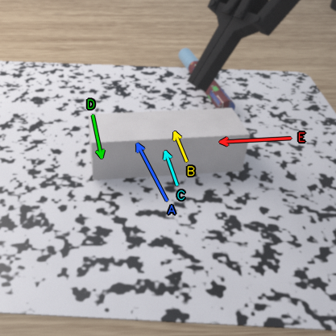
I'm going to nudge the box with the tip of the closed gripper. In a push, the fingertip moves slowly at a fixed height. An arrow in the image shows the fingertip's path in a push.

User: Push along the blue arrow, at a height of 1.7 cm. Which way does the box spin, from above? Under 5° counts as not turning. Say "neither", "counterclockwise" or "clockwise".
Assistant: clockwise
